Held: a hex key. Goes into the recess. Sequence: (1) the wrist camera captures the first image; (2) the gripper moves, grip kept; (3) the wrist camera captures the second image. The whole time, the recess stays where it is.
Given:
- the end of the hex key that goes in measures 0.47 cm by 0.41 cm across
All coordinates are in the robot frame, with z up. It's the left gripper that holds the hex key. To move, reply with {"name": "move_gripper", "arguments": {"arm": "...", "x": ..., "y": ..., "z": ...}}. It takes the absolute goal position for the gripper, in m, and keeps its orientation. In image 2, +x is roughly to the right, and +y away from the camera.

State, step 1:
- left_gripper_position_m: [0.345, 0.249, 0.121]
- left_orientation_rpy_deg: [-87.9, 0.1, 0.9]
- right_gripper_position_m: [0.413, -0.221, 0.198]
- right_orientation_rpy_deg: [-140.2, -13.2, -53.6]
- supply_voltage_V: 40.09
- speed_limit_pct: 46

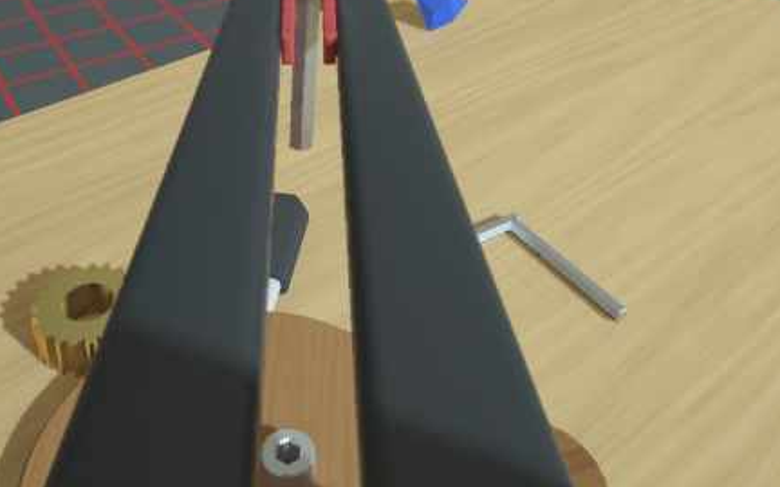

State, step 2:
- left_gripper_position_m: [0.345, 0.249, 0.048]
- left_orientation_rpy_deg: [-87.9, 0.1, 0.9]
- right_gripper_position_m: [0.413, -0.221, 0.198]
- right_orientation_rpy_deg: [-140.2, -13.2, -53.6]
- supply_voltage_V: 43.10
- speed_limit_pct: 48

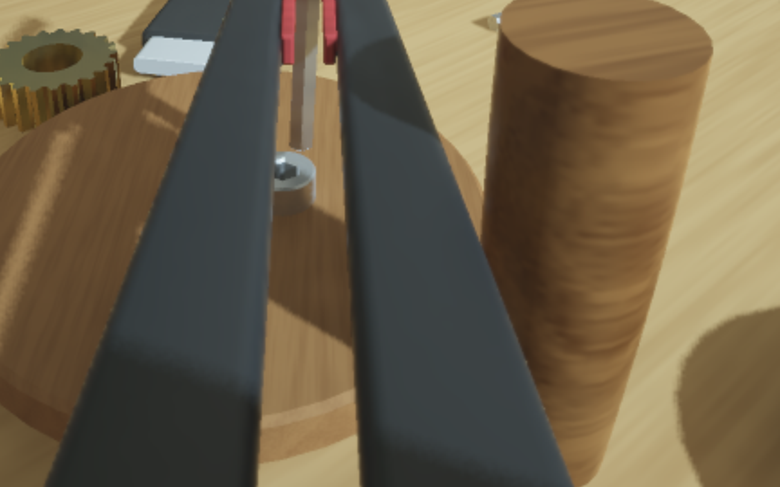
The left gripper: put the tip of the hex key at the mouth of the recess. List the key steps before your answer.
Now at [0.345, 0.249, 0.048]
Move by [-0.003, -0.002, -0.004]
x: 0.345 - 0.003 = 0.342
y: 0.249 - 0.002 = 0.247
z: 0.048 - 0.004 = 0.044
So: {"name": "move_gripper", "arguments": {"arm": "left", "x": 0.342, "y": 0.247, "z": 0.044}}

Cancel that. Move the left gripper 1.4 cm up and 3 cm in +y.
{"name": "move_gripper", "arguments": {"arm": "left", "x": 0.345, "y": 0.279, "z": 0.062}}

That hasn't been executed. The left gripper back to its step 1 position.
{"name": "move_gripper", "arguments": {"arm": "left", "x": 0.345, "y": 0.249, "z": 0.121}}
